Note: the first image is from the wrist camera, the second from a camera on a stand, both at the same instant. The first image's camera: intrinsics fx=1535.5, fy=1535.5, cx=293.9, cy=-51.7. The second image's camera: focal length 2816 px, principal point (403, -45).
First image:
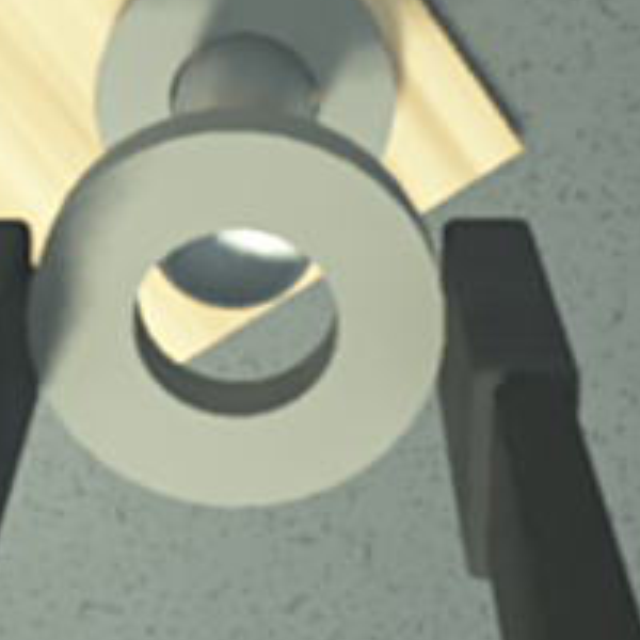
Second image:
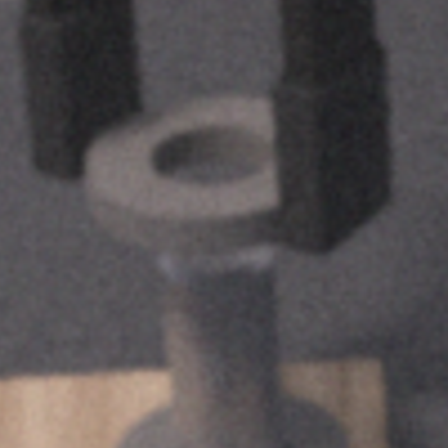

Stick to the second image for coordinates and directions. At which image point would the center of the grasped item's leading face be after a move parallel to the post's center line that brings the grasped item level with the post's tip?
(219, 250)

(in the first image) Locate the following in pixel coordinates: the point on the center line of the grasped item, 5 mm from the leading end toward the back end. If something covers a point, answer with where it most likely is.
(236, 315)

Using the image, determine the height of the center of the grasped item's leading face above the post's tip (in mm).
11.8 mm

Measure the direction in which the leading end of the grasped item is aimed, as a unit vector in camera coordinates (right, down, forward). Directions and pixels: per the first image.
[0.00, -0.27, 0.96]

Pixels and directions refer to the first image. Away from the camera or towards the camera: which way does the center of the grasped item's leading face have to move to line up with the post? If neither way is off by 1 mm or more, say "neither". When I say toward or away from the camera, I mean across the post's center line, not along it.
neither

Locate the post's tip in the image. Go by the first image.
(232, 240)

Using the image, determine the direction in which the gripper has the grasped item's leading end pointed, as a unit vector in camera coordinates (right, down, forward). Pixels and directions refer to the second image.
[0.04, 0.91, 0.42]

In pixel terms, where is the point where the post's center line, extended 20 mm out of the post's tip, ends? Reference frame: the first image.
(224, 328)

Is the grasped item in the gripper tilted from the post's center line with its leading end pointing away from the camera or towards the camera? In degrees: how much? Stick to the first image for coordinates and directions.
0°

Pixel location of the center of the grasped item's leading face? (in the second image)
(214, 191)

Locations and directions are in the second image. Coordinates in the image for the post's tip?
(215, 248)

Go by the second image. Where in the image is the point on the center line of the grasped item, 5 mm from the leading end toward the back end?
(213, 165)

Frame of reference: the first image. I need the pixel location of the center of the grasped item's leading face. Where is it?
(238, 292)

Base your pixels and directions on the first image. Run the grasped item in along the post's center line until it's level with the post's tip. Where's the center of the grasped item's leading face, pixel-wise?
(242, 243)

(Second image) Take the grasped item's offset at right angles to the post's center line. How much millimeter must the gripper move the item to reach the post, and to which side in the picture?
0.6 mm to the left

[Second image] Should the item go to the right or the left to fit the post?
It should go to the left.
